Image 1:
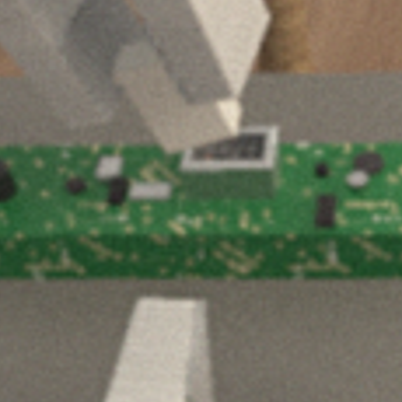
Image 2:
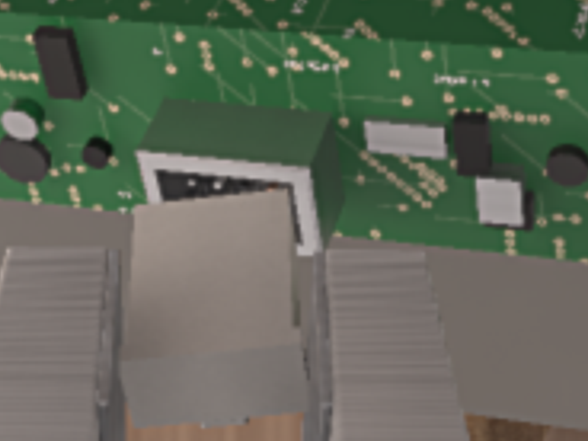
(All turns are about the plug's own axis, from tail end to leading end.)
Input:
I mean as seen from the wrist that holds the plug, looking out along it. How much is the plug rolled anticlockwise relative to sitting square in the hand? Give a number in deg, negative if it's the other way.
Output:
+9
